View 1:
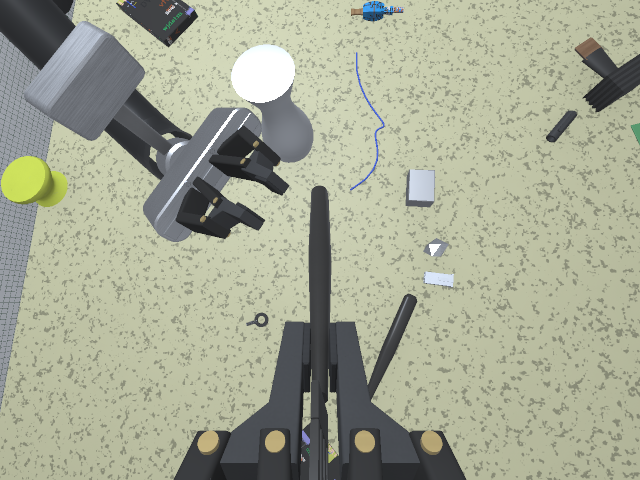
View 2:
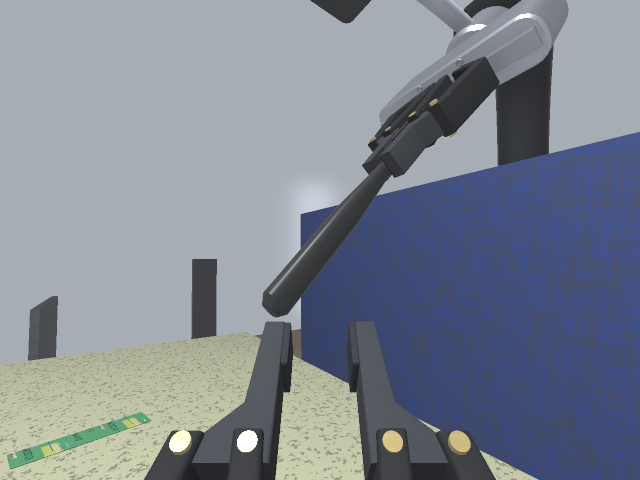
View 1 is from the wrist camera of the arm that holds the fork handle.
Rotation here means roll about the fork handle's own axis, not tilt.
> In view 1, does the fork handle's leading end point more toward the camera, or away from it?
away
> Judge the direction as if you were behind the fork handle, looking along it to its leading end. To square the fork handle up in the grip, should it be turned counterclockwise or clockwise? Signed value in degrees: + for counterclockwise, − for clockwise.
-9
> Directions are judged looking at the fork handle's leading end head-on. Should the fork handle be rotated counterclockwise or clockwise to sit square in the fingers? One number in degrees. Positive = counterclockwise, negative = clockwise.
+9
